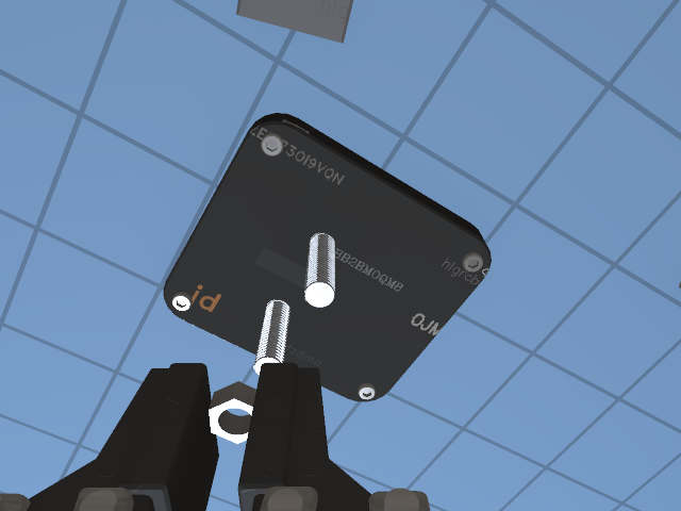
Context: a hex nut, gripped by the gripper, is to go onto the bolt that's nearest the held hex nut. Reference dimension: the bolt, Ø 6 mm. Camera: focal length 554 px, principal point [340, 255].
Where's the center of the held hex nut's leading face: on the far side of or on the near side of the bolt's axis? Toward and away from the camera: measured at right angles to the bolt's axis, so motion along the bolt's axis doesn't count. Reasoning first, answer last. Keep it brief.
Leading end at [240, 402], bolt at [268, 368]
Gap along the axis ≈ 6.8 mm
Pushed straight on, it lands at [245, 379]
Its miss has a component of 15.0 px to the far side
Scale that way ≈ 3.9 px/mm
Offset = 15.0 / 3.9 = 3.8 mm
Final answer: Far side
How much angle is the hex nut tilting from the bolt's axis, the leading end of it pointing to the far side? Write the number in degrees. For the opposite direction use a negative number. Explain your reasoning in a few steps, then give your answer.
If it were straight, the hex nut would be seen about 43° from end-on
It's seen about 43° from end-on
Its rear end leans 43 - 43 = 0°
Final answer: 0
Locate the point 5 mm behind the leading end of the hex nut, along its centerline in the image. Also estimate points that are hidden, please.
[236, 421]
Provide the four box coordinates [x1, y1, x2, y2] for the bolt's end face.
[254, 356, 282, 379]
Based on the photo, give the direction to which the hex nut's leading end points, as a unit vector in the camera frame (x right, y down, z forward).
[-0.01, -0.45, 0.89]
